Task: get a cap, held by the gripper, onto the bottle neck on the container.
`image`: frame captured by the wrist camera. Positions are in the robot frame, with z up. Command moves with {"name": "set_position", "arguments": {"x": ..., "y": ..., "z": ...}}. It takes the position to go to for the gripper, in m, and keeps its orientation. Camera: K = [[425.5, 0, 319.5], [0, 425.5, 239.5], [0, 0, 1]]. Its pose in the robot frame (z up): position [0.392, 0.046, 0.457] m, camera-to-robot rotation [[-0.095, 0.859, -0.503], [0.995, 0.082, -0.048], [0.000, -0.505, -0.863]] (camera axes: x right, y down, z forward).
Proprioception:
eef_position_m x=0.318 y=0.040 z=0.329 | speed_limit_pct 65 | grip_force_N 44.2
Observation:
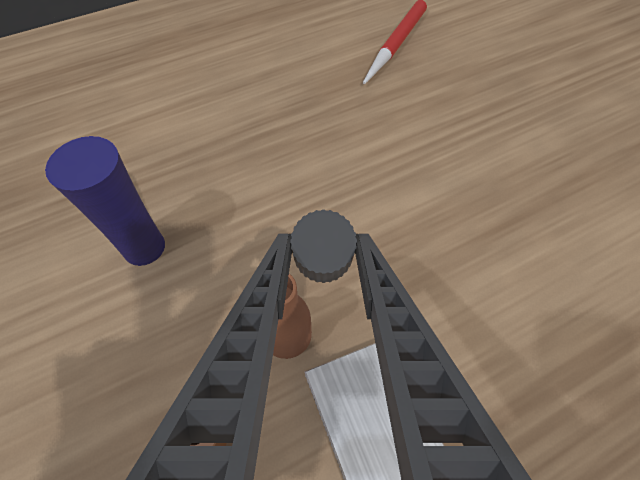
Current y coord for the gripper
0.040

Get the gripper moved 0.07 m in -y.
{"name": "set_position", "arguments": {"x": 0.318, "y": -0.030, "z": 0.329}}
